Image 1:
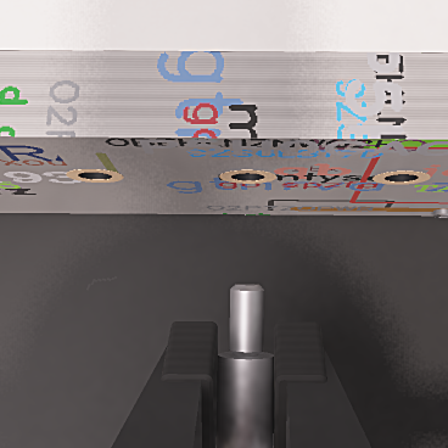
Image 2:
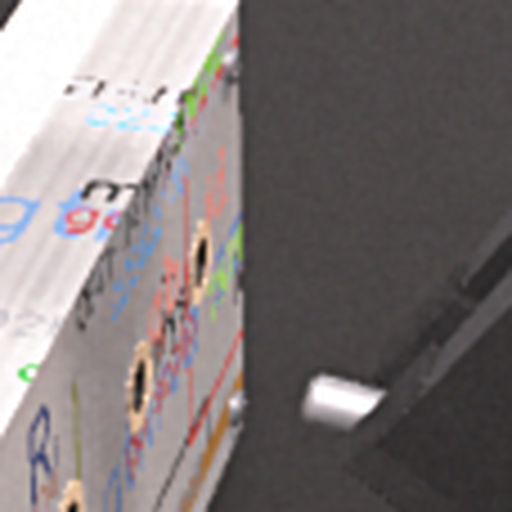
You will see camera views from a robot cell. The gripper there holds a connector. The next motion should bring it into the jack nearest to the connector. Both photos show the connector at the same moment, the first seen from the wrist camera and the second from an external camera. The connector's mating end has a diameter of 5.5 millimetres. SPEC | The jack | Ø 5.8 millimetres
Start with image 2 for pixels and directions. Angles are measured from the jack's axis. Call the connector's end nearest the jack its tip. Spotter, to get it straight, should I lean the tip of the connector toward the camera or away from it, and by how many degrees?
Away from the camera, 5°
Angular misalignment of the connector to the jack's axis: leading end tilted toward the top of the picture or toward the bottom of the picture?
Up
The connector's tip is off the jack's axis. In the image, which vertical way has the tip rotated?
Up
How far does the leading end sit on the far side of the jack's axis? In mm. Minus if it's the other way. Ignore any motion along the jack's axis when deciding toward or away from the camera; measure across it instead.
-0.5
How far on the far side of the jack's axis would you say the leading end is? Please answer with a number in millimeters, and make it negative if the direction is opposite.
-0.5
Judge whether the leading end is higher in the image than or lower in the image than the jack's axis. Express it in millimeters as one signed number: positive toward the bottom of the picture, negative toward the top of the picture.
-1.0
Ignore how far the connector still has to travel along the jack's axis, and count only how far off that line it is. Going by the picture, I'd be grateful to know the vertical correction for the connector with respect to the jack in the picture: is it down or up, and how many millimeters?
Down, 1.0 mm
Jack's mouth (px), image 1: (248, 176)
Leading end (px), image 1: (247, 284)
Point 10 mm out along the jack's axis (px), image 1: (247, 235)
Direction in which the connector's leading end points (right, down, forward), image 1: [0.02, -0.98, 0.17]
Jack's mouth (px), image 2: (139, 387)
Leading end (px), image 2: (307, 398)
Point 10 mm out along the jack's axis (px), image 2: (231, 398)
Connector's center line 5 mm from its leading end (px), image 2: (353, 410)
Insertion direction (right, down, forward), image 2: [-0.97, -0.11, 0.20]
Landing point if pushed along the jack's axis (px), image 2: (139, 377)
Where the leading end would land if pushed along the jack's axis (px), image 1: (248, 175)
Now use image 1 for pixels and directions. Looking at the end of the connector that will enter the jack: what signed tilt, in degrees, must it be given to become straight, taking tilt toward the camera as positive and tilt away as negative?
-10°
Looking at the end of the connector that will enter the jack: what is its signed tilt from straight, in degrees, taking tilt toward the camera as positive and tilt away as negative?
10°
